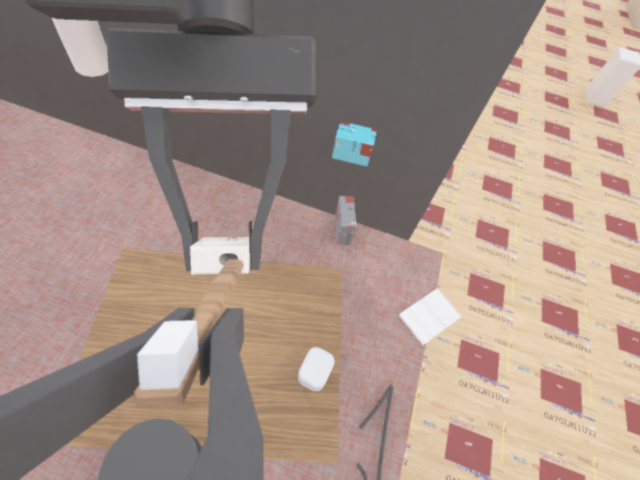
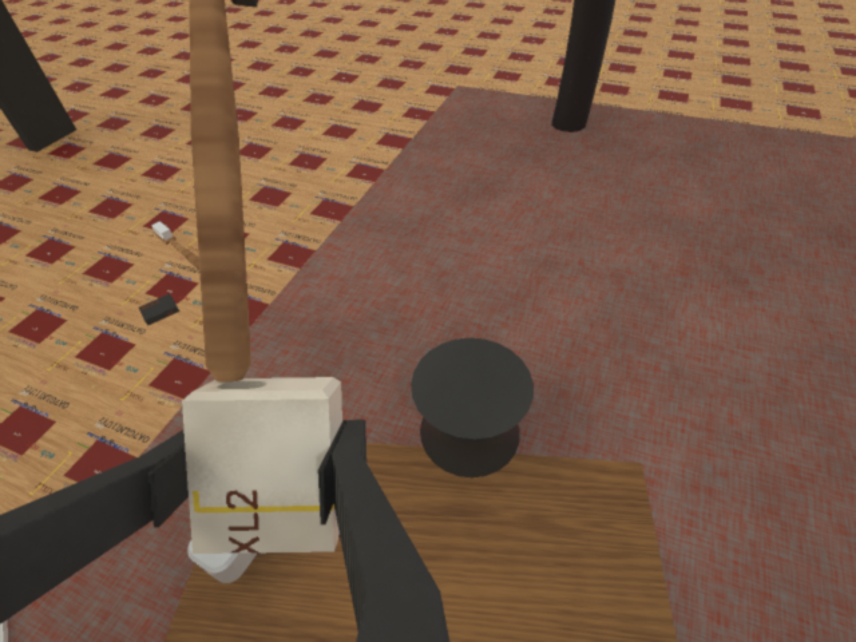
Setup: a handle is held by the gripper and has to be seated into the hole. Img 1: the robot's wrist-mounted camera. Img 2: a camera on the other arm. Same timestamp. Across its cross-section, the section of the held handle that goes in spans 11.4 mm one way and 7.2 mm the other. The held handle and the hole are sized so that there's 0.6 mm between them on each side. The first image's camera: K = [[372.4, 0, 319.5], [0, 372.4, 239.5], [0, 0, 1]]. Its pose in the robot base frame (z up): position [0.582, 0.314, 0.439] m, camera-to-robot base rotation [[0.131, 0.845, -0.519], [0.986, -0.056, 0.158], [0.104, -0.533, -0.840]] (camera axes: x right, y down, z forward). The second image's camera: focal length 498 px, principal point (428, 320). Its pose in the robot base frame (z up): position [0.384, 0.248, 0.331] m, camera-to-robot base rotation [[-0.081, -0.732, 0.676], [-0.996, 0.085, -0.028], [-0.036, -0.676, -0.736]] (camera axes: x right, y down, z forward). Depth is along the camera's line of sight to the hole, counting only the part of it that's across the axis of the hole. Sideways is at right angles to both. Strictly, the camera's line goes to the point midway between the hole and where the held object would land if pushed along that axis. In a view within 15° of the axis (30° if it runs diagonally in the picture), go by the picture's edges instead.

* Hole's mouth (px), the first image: (228, 259)
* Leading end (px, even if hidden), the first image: (235, 263)
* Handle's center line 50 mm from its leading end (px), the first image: (223, 285)
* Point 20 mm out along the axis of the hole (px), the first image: (223, 266)
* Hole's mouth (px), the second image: (242, 385)
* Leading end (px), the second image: (229, 379)
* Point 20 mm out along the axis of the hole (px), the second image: (238, 307)
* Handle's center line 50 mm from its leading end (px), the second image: (218, 184)
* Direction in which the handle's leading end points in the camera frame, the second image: [0.01, 0.99, 0.11]
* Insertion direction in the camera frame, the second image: [0.01, 0.99, 0.11]
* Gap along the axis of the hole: 0.0010 m
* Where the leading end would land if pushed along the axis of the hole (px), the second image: (229, 383)
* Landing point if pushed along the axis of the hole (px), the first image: (235, 263)

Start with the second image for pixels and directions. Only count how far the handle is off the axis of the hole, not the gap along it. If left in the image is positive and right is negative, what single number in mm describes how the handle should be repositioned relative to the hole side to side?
-3.1 mm

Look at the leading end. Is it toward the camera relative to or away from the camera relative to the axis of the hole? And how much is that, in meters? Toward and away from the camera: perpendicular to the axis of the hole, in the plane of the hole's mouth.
Away, 0.0039 m

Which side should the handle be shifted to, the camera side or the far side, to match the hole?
The camera side, 3.9 mm.

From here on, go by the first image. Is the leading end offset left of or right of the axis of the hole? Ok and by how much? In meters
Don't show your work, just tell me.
Right, 0.0043 m

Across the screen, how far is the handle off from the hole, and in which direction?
4.3 mm to the right
